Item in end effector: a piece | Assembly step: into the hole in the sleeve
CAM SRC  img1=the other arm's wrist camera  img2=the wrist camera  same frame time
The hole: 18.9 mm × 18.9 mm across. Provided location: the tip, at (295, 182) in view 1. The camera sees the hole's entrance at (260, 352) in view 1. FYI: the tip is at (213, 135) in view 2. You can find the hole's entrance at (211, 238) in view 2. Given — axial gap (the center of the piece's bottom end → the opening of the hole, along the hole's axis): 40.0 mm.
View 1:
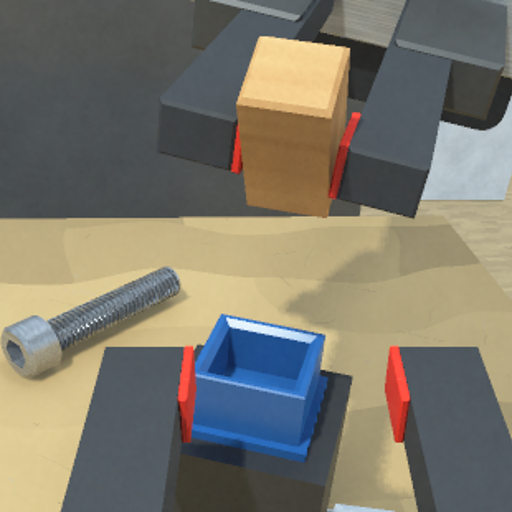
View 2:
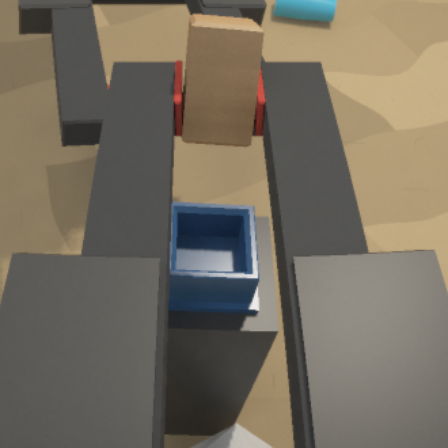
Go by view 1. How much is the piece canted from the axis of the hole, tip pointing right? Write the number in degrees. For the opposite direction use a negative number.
5
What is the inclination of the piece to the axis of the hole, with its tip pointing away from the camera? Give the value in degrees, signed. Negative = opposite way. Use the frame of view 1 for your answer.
28
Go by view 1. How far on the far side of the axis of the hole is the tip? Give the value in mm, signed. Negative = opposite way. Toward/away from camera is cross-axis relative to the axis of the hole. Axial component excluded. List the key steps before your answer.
View 1: tip at (295, 182), hole at (260, 352)
View 2: tip at (213, 135), hole at (211, 238)
Let g be the gap along the axis, d the offset away from view 1's camera, and s the offset to the right in view 1
s ≈ 3.5 mm
In view 1 it looks 32.0 mm out along the axis: 0.82 g + 0.58 d - 0.01 s = 32.0
In view 2 it looks 22.8 mm out along the axis: 0.57 g - 0.78 d - 0.27 s = 22.8
Solving: g = 39.9 mm, d = -1.2 mm
Answer: -1.2
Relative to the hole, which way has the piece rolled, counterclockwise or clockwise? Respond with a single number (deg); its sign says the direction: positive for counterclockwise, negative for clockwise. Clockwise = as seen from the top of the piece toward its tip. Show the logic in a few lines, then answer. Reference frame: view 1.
Across its tip, its midline runs from (261, 176) to (330, 188)
Matched to the hole, that would run from (261, 176) to (330, 188)
So it's rolled about 0°
Answer: 0
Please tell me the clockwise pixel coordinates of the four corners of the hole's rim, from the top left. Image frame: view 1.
(230, 321), (310, 338), (293, 386), (206, 368)
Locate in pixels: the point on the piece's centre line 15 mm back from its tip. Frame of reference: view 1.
(294, 123)
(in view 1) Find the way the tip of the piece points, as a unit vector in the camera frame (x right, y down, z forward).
[0.05, 0.41, 0.91]
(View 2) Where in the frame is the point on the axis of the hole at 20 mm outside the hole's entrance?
(220, 193)
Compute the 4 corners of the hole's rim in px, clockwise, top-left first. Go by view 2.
(177, 209), (244, 212), (247, 269), (176, 266)
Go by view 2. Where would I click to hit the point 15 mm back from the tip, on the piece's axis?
(220, 70)
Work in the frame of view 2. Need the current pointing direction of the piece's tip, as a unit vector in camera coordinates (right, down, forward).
[-0.09, 0.96, 0.25]
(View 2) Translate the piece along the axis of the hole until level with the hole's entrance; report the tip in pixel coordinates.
(198, 236)
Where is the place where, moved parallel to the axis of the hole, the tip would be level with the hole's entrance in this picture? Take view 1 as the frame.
(276, 357)
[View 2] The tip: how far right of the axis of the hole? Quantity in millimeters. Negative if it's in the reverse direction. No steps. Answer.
-3.7
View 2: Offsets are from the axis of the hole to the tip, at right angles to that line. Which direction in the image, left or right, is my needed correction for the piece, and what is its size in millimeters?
Right, 3.7 mm
